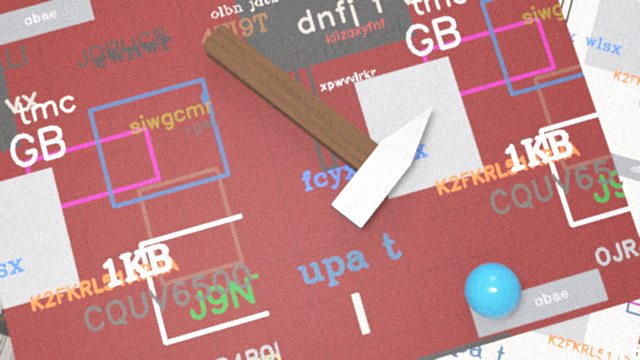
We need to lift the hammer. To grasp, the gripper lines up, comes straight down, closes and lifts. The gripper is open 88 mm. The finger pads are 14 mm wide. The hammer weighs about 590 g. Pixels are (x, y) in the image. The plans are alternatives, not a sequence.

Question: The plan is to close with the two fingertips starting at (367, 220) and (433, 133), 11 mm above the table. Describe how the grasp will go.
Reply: A finger hits the hammer on the way in.

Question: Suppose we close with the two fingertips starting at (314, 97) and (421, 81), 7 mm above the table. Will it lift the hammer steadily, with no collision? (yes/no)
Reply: no
